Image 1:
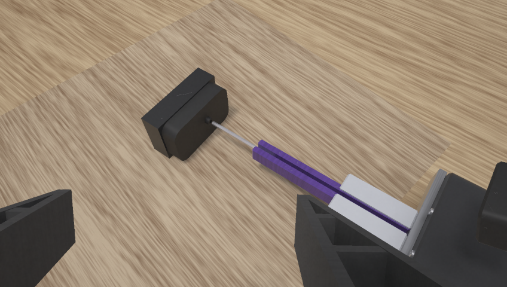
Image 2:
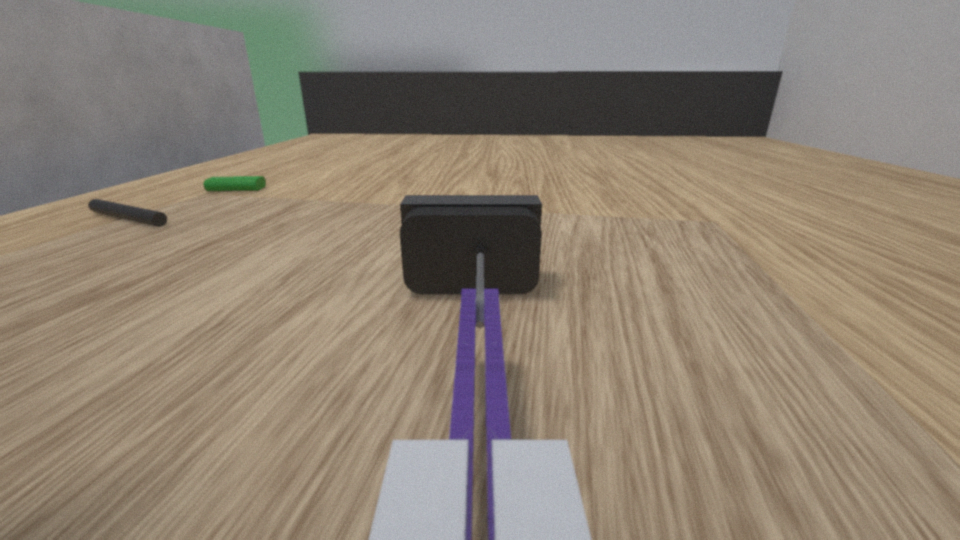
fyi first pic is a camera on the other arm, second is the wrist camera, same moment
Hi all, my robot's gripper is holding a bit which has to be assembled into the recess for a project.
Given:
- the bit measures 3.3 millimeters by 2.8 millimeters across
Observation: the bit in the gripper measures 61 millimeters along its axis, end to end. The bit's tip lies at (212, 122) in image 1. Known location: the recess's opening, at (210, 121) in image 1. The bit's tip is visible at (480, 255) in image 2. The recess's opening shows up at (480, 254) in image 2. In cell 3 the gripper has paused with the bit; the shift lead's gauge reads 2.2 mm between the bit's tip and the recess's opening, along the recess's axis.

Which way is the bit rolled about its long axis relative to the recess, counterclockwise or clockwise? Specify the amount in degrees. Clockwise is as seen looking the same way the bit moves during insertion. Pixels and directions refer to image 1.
Hard to tell from this view: probably between 6° clockwise and 29° counterclockwise. A closer look or another angle would help.

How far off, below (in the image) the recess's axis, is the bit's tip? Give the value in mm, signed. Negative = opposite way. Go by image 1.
-0.1

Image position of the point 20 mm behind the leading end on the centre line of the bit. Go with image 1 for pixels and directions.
(231, 133)

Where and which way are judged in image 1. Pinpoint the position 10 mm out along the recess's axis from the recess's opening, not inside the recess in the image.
(220, 127)

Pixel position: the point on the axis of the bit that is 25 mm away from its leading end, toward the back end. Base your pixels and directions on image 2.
(480, 278)

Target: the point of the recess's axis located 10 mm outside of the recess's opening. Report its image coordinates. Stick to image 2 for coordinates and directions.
(480, 262)

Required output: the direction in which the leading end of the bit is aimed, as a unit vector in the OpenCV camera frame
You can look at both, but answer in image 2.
[0.00, -0.40, 0.92]

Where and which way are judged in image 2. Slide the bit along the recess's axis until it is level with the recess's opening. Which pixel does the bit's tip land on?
(480, 254)

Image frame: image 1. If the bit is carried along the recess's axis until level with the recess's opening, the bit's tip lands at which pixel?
(210, 121)
